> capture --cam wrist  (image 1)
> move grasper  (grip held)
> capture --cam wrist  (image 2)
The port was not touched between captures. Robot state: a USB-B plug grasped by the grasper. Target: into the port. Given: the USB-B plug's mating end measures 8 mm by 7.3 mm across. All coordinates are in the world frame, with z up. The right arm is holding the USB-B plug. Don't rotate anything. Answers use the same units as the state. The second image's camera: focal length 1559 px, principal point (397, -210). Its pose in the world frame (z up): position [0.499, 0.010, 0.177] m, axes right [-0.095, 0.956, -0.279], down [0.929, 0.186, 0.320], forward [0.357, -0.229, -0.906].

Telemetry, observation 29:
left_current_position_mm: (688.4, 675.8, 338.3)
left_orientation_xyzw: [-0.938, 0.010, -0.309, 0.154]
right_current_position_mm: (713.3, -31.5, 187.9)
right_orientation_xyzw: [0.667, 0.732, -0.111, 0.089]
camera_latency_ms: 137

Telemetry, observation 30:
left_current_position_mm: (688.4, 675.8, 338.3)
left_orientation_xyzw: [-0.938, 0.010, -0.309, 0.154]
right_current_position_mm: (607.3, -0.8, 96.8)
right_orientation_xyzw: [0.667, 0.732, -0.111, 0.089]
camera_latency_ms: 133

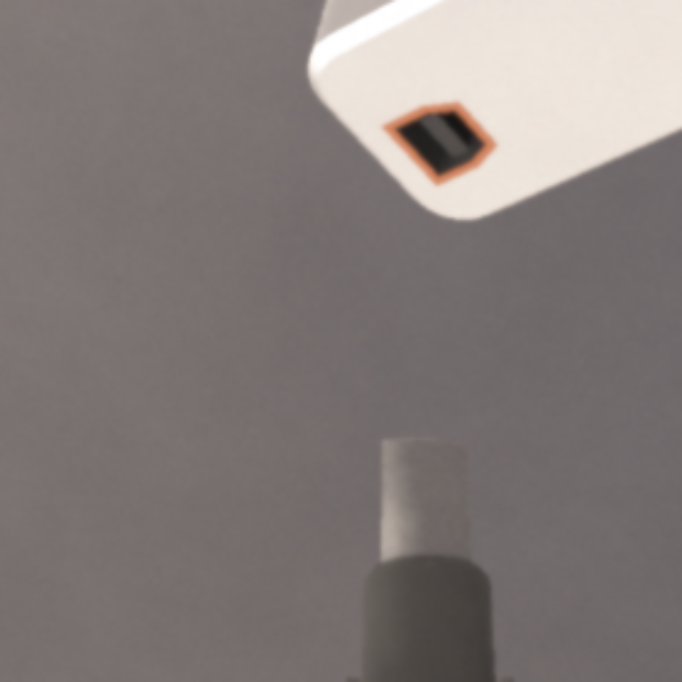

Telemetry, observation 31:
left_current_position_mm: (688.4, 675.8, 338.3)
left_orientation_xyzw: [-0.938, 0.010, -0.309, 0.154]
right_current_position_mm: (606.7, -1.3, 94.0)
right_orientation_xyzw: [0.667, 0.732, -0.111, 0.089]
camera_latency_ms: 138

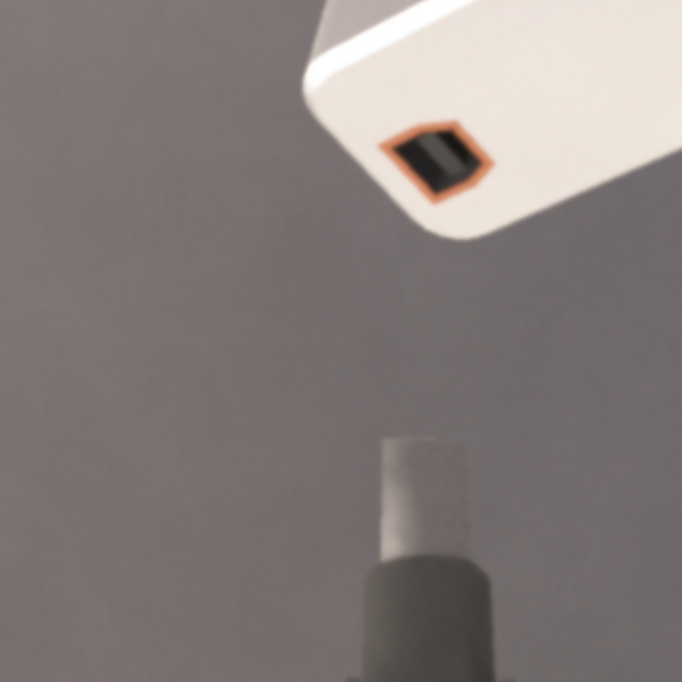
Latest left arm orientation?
[-0.938, 0.010, -0.309, 0.154]
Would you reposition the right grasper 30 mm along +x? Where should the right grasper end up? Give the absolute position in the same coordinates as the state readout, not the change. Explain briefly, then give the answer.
Now at (606.7, -1.3, 94.0)
Move by (30.0, 0.0, 0.0)
x: 606.7 + 30.0 = 636.7
y: -1.3 + 0.0 = -1.3
z: 94.0 + 0.0 = 94.0
Final answer: (636.7, -1.3, 94.0)
